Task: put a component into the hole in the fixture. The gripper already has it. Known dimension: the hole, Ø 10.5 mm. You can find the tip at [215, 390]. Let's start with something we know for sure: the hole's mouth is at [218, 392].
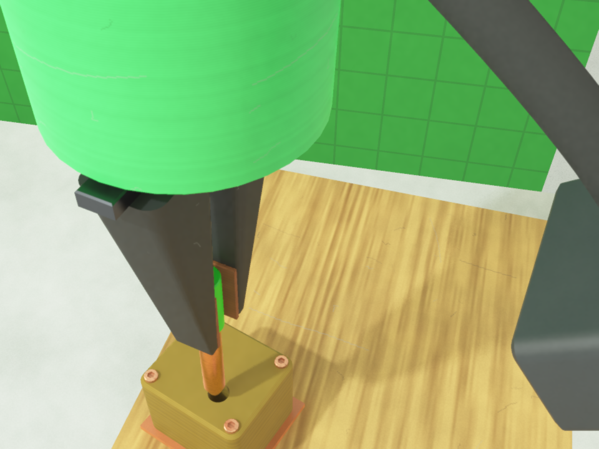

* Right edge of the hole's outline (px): [229, 390]
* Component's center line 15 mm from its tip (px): [213, 373]
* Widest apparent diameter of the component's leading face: 12 px
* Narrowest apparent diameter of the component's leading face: 10 px
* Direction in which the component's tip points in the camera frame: [-0.03, 0.69, 0.72]
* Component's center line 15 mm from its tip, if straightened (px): [212, 372]
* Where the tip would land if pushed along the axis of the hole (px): [216, 398]

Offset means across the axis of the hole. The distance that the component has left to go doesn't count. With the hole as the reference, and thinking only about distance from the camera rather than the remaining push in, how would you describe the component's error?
Closer to the camera than the target

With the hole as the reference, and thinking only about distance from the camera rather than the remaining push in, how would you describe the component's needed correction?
Further from the camera

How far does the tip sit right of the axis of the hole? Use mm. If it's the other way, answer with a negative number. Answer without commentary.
-1.4
